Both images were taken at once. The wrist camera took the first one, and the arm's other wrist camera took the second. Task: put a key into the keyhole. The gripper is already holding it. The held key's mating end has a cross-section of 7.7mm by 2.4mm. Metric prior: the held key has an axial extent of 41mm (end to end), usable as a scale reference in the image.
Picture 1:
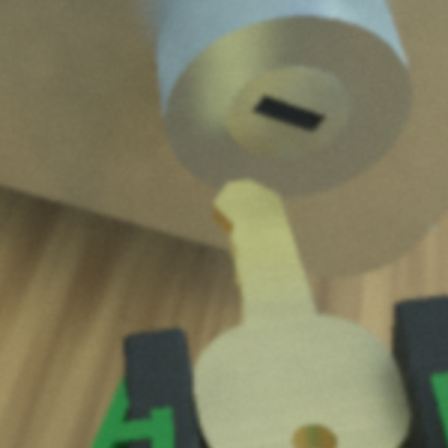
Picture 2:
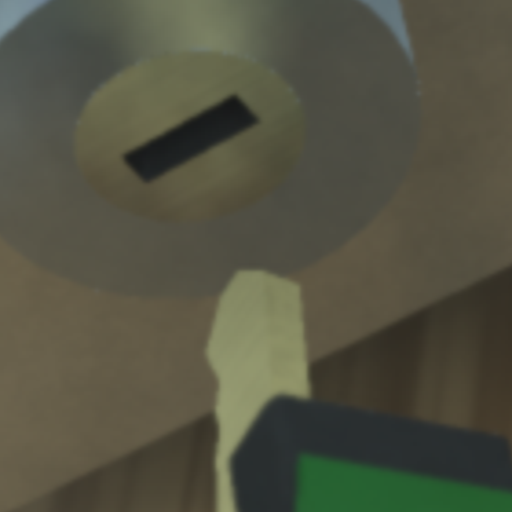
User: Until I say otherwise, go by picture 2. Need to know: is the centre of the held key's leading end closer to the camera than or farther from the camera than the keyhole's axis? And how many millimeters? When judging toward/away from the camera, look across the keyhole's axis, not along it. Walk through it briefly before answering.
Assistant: Picture 2: leading end at [247, 290], keyhole at [190, 138]
Picture 1: leading end at [238, 189], keyhole at [288, 113]
Let g be the gap along the axis, d the offset away from picture 2's camera, and s the offset to the right in picture 2
s ≈ 2.1 mm
In picture 2 it looks 9.5 mm out along the axis: 0.68 g + 0.73 d - 0.01 s = 9.5
In picture 1 it looks -7.1 mm across the axis (right is positive): -0.92 d + 0.39 s = -7.1
Solving: g = 4.8 mm, d = 8.6 mm
So: 8.6 mm farther
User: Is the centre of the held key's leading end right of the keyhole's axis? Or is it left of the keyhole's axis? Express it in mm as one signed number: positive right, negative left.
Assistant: +2.1
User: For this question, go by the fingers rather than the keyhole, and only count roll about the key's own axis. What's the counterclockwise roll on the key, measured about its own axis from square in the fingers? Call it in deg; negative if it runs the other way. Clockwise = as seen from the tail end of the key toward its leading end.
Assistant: -4
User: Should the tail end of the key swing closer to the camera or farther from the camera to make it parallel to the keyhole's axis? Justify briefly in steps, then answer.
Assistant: Leading end at [247, 290]
10 mm back along its center line: [254, 403]
If it were straight, that would be at [266, 416]
The difference has a component of 13.1 px closer to the camera
At about 11.39 px/mm, that's 13.1 / 11.39 = 1.2 mm
Its tail end leans asin(1.2 / 10) = 7° that way, so its leading end points farther from the camera
So: farther
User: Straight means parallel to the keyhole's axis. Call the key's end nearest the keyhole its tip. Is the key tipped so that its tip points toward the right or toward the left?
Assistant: Its tip points toward the right.
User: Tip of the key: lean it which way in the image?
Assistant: Left
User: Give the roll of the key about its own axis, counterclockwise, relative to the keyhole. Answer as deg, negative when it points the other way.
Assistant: +29
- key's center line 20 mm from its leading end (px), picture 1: [275, 318]
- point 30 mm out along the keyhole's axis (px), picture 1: [335, 332]
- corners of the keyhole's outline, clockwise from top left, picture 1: [263, 93], [326, 115], [313, 132], [250, 111]
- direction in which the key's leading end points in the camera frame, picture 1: [-0.16, -0.62, 0.77]
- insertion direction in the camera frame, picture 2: [-0.07, -0.71, 0.71]
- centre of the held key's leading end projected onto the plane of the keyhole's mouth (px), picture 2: [239, 236]
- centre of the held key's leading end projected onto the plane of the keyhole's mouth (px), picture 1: [233, 160]
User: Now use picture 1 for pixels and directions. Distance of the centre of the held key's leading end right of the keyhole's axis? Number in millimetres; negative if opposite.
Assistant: -7.0
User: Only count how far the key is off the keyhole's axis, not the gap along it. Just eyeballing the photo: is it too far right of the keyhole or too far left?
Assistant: It's too far left.
